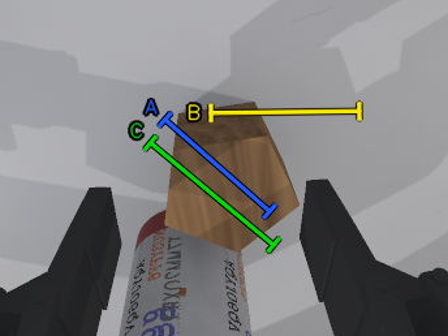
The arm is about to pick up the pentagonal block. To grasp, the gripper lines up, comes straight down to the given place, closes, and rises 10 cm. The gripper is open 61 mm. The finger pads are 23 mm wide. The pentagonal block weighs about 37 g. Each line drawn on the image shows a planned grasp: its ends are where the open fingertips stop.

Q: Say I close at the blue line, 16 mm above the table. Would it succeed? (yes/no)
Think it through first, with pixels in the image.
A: Open fingertips: [165, 119] and [269, 211]
Way in: clear.
The fingers overlap it by 19 mm from their tips.
Width at the pads: 49 mm
Once gripped, the pads press on it head-on.
Weight: about 37 g
Center of mass: [226, 173], 2 mm horizontally from the middle of where it's gripped
The pads can hold that.
Answer: yes
